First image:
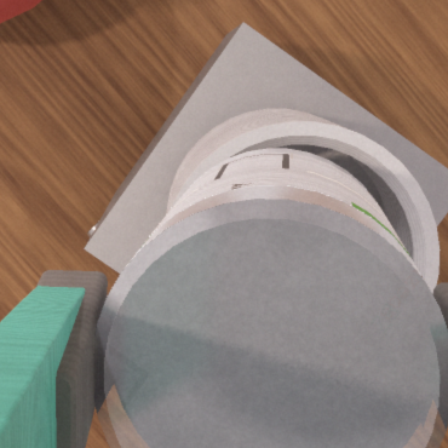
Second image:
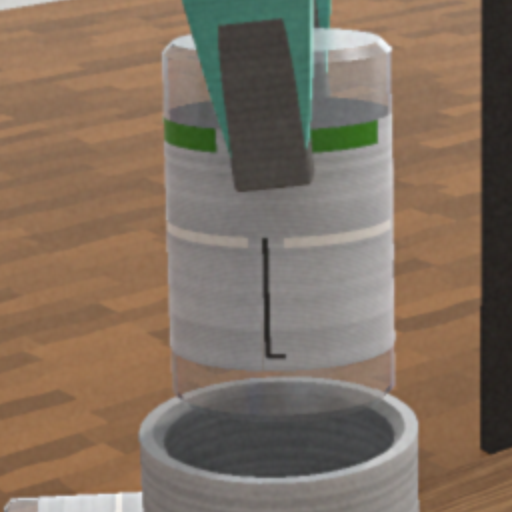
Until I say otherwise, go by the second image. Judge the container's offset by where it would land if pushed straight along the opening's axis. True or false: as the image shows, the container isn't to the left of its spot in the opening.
True

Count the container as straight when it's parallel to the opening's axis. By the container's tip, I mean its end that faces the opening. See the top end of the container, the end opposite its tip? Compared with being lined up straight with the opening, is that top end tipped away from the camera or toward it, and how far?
Away from the camera, 6 degrees.

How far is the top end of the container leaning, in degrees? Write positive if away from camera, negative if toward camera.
+6°

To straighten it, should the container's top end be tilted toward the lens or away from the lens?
Toward the lens, 6 degrees.

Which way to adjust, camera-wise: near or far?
Near.

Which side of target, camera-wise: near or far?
Far.

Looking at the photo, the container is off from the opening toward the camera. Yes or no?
No
